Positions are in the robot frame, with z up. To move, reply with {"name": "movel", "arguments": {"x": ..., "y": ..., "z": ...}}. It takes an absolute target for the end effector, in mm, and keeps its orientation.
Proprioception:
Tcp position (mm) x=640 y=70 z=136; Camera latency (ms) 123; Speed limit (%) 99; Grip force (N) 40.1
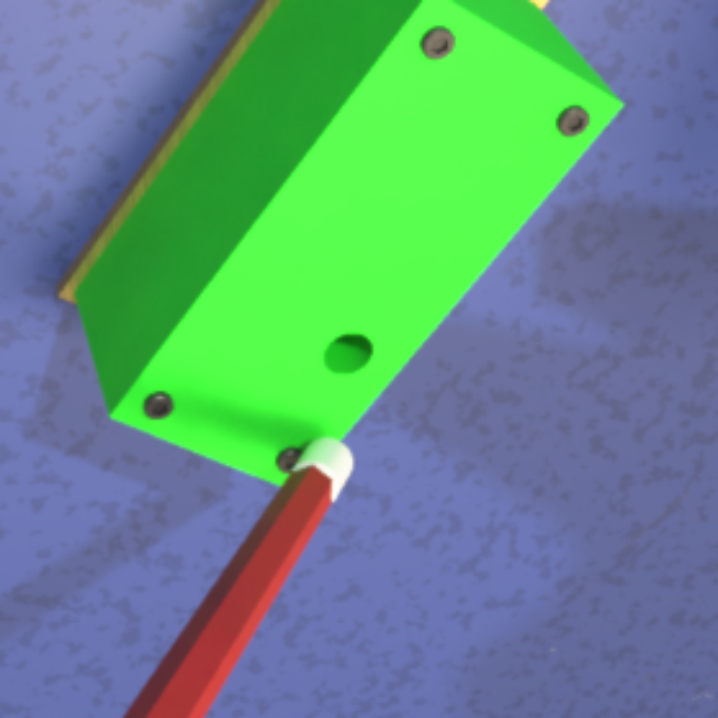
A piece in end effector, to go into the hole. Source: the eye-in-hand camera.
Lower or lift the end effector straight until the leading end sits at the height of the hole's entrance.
{"name": "movel", "arguments": {"x": 640, "y": 70, "z": 131}}
